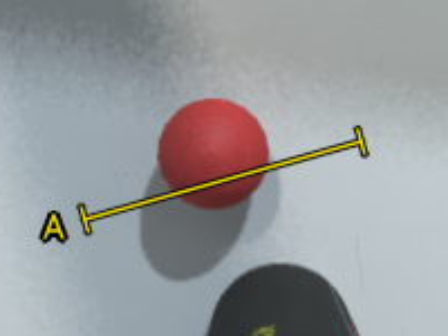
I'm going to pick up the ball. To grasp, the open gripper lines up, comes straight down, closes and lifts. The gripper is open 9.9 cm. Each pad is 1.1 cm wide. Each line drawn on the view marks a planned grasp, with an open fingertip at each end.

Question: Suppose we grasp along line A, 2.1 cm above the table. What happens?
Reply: It's held firmly, and lifts cleanly.
